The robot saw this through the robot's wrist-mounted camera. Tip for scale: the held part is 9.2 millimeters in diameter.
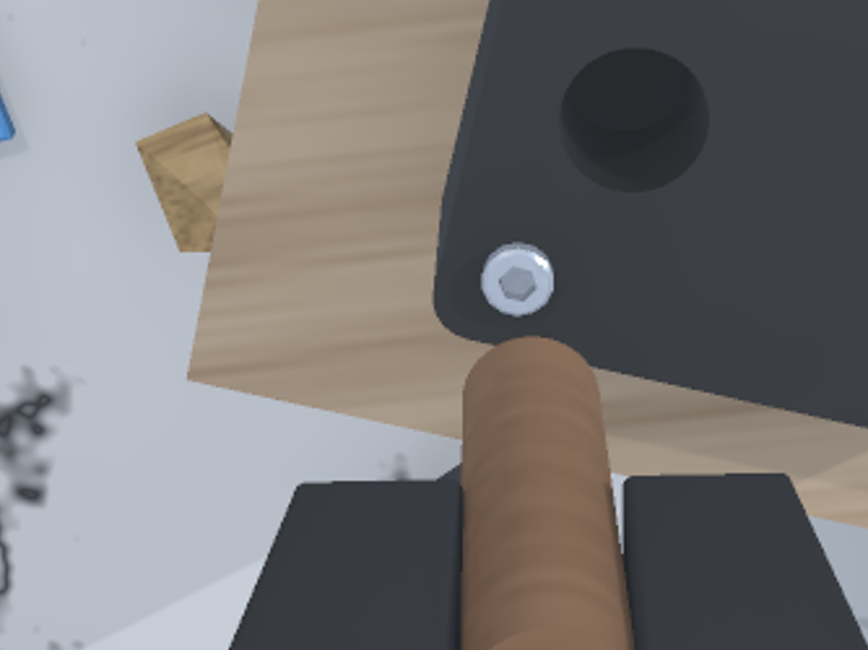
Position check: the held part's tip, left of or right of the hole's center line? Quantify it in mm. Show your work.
Tip at (531, 400), hole at (634, 121)
Gap along the axis ≈ 9.3 mm
Pushed straight in, it lands at (530, 344)
Its miss has a component of 118.6 px left
Scale that way ≈ 14.53 px/mm
Offset = 118.6 / 14.53 = 8.2 mm
So: 8.2 mm left

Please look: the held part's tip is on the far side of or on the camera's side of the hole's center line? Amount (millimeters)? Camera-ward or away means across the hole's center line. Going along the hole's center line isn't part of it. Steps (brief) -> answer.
Tip at (531, 400), hole at (634, 121)
Gap along the axis ≈ 9.3 mm
Pushed straight in, it lands at (530, 344)
Its miss has a component of 215.2 px away from the camera
Scale that way ≈ 13.65 px/mm
Offset = 215.2 / 13.65 = 15.8 mm
So: 15.8 mm to the far side

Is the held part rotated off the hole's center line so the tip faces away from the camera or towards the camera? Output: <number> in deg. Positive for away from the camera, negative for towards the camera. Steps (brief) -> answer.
Tip at (531, 400)
30 mm back along its center line: (546, 623)
If it were straight, that would be at (533, 634)
The difference has a component of 9.8 px towards the camera
At about 15.72 px/mm, that's 9.8 / 15.72 = 0.6 mm
Its rear end leans asin(0.6 / 30) = 1° that way, so its tip points away from the camera
So: 1

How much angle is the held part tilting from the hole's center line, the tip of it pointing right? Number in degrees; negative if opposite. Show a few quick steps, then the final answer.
Tip at (531, 400)
30 mm back along its center line: (546, 623)
If it were straight, that would be at (533, 634)
The difference has a component of 13.4 px right
At about 18.3 px/mm, that's 13.4 / 18.3 = 0.7 mm
Its rear end leans asin(0.7 / 30) = 1° that way, so its tip points left
So: -1
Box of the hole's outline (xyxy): [559, 48, 708, 192]
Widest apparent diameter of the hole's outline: 151 px
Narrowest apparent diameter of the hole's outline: 143 px
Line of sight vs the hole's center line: 18°
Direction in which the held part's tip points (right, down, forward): [-0.02, -0.44, 0.90]
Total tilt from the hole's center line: 2°
